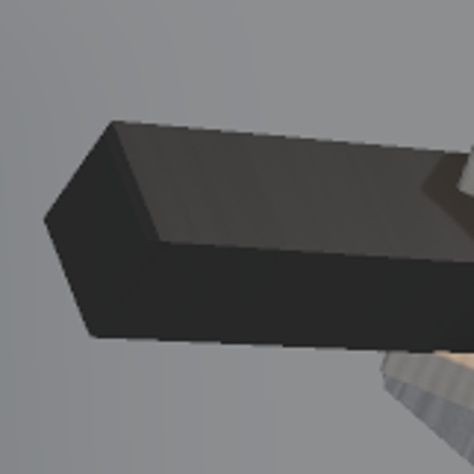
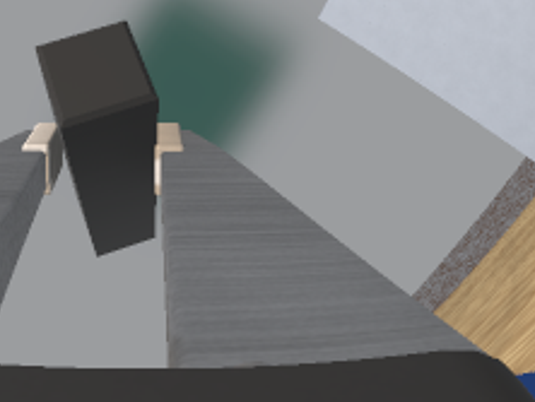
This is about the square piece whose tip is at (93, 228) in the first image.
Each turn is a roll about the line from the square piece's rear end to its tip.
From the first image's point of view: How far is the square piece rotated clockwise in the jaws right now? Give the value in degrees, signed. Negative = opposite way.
19
